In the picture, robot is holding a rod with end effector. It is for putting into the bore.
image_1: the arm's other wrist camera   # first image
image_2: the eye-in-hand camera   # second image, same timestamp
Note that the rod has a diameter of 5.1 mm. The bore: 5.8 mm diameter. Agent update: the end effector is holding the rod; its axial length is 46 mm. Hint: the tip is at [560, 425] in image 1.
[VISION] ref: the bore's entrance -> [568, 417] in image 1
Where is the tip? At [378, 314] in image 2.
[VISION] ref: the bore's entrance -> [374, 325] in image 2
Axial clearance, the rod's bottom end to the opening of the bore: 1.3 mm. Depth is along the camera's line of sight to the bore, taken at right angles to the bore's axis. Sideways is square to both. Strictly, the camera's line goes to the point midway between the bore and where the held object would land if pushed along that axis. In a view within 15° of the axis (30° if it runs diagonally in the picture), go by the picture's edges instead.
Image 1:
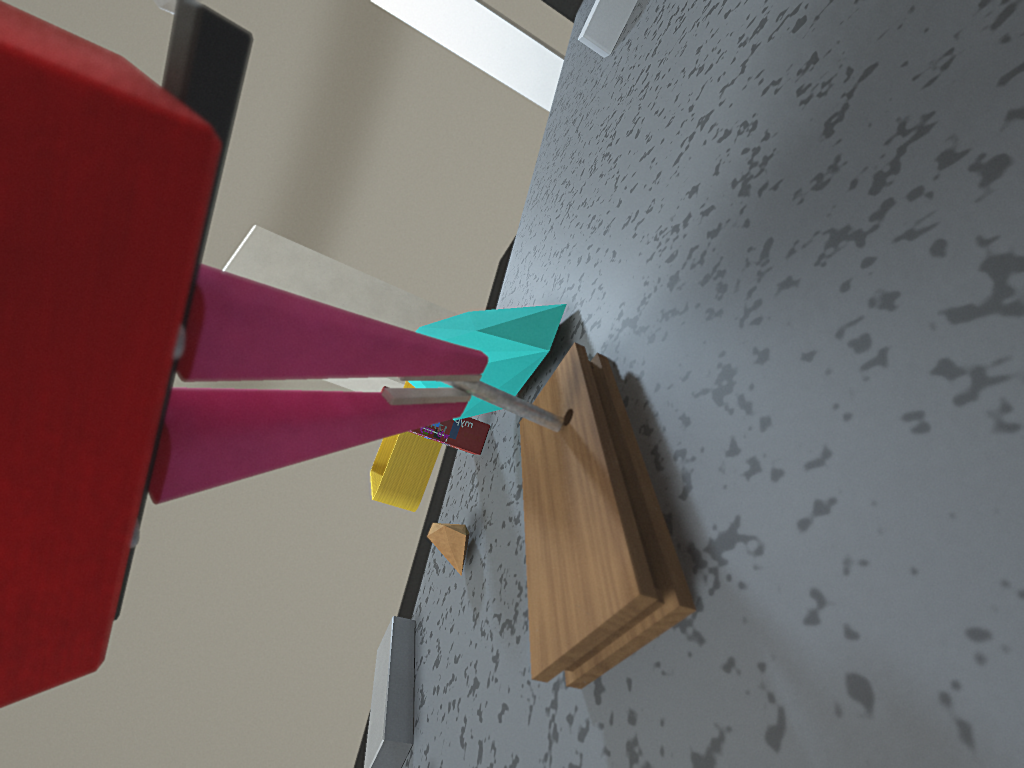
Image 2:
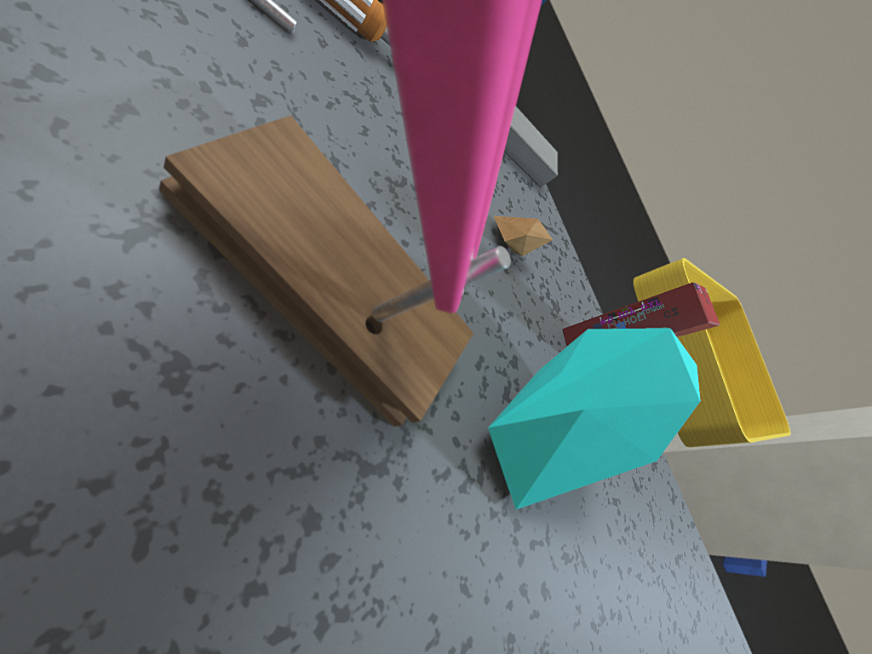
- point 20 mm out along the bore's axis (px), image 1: [512, 394]
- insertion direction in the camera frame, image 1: [0.89, 0.36, 0.29]
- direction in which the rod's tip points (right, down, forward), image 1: [0.89, 0.40, 0.20]
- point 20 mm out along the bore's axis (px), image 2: [413, 300]
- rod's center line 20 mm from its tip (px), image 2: [423, 293]
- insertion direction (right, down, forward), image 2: [-0.64, 0.31, 0.70]
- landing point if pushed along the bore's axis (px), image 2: [376, 315]
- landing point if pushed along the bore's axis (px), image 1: [563, 426]
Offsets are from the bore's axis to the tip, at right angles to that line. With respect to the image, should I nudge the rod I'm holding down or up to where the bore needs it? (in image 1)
up
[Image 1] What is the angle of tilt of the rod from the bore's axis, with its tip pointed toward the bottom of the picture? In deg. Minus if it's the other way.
2
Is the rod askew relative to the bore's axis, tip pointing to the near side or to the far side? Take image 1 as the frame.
near side
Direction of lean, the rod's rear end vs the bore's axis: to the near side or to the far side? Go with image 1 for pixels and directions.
far side
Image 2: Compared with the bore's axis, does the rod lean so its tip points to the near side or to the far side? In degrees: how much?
2 deg to the near side
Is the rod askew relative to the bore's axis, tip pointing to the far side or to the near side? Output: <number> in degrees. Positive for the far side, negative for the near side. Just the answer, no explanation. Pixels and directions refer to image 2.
-2
